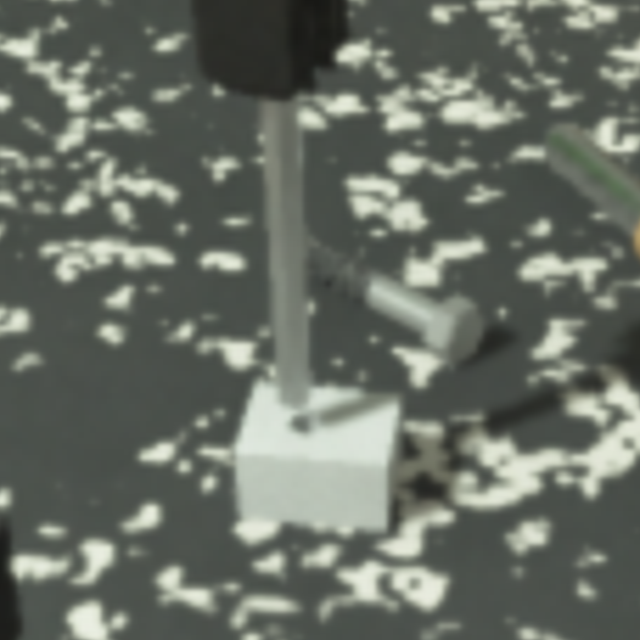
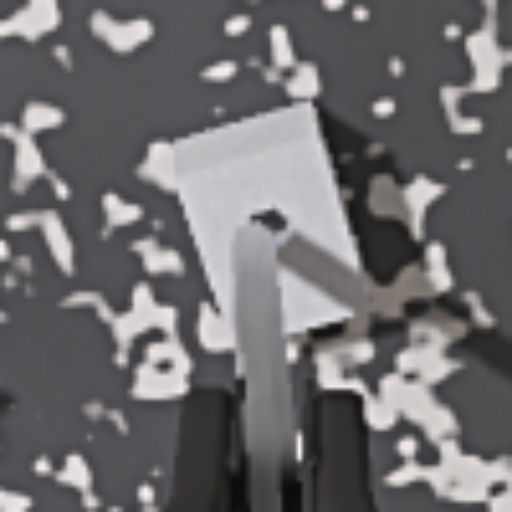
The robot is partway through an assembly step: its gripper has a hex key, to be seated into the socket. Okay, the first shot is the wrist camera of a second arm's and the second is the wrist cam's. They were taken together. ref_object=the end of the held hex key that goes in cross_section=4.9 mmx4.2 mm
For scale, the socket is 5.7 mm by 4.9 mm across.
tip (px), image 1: (294, 401)
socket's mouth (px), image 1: (307, 422)
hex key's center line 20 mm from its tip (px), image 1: (288, 274)
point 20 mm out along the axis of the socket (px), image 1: (302, 301)
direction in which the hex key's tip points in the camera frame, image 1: [0.02, 0.68, 0.74]
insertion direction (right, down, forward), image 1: [0.03, 0.67, 0.74]
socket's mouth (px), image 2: (269, 231)
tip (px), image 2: (252, 240)
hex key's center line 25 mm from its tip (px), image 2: (260, 342)
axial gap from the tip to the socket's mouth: 4.8 mm
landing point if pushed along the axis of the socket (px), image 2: (251, 224)
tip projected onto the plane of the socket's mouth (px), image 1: (296, 428)
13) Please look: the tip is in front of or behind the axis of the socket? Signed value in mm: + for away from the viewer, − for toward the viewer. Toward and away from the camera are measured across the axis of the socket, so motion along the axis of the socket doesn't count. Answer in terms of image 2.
-1.0
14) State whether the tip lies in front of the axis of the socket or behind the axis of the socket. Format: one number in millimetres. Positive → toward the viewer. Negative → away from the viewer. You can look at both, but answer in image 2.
+1.0
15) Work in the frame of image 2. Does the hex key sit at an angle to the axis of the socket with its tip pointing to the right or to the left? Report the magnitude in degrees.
0°
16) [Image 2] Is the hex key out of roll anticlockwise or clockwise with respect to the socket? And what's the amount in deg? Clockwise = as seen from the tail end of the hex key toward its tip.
Can't tell exactly from this view: probably between 16° clockwise and 13° anticlockwise. A closer look or another angle would help.
